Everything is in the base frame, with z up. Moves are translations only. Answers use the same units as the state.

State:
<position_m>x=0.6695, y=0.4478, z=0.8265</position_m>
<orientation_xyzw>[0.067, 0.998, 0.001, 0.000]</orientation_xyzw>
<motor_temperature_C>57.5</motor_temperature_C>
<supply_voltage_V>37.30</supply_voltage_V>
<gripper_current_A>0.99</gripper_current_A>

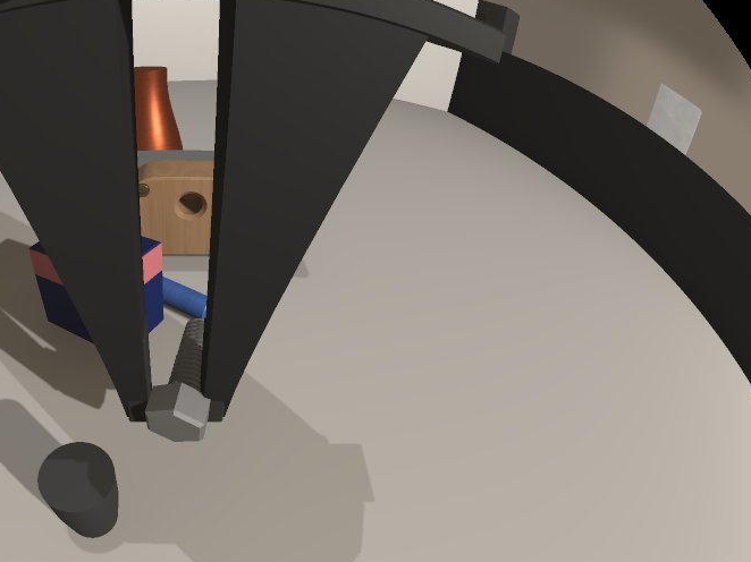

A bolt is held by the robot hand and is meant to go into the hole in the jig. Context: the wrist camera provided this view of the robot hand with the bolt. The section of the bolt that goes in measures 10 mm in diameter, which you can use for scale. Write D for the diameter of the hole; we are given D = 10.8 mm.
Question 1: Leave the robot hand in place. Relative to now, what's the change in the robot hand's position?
x=0.0000, y=0.0000, z=0.0000
